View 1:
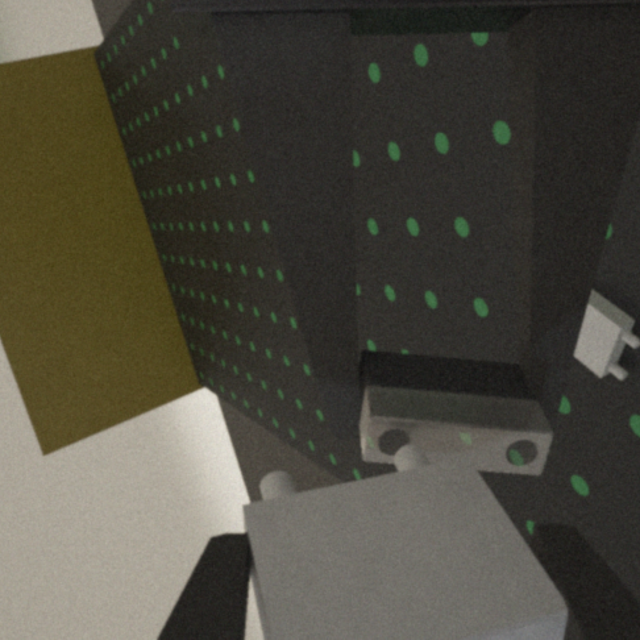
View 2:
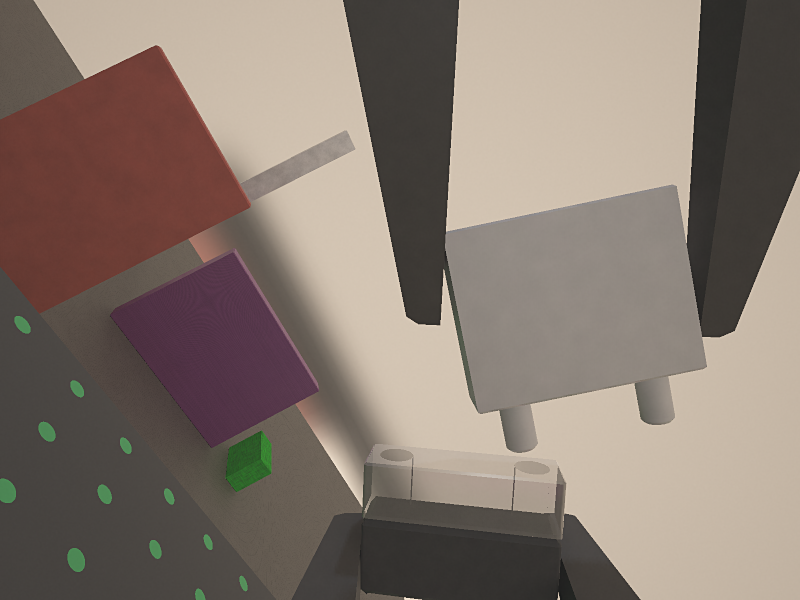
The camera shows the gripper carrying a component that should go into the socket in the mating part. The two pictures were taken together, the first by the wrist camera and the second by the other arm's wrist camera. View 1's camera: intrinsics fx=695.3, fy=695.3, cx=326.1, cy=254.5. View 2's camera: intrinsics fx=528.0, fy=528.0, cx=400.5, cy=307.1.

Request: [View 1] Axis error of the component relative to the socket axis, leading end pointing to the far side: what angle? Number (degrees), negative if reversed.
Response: -4
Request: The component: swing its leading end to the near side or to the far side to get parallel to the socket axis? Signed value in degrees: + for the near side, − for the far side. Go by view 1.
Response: -4
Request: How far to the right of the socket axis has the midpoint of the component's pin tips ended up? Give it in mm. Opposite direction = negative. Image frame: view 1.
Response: -20.5
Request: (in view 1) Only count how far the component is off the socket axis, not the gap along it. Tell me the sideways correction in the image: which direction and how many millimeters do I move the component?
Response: Right, 20.5 mm
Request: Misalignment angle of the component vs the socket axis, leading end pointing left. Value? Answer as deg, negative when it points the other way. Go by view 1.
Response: 14
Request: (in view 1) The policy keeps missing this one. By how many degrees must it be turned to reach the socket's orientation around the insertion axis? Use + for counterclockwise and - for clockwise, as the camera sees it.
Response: -8°
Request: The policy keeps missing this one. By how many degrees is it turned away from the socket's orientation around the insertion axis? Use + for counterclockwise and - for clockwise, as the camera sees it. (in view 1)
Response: 8°
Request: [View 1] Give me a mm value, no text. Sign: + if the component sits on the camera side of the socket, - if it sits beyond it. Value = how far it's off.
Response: 5.2
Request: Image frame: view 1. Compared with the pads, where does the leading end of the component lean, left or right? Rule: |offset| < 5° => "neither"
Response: Left
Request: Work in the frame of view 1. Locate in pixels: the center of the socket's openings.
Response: (458, 447)
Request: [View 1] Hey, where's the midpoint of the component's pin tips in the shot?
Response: (342, 467)
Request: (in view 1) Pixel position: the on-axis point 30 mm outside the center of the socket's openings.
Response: (500, 587)
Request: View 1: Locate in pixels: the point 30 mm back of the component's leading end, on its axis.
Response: (407, 619)
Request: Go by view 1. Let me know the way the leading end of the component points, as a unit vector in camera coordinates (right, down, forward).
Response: [-0.27, -0.41, 0.87]
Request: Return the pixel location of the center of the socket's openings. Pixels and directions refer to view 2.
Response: (463, 461)
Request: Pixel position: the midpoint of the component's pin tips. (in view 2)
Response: (590, 434)
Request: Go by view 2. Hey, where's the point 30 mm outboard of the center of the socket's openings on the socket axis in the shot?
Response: (473, 289)
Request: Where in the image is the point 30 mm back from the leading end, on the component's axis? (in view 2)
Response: (558, 261)
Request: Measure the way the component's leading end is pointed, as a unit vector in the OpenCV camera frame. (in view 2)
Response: [0.20, 0.98, 0.07]
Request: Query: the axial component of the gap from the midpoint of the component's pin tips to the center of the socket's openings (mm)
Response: 6.3 mm
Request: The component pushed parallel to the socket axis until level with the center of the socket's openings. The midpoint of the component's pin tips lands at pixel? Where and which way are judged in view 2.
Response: (587, 470)
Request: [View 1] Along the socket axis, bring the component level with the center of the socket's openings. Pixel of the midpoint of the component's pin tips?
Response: (341, 443)
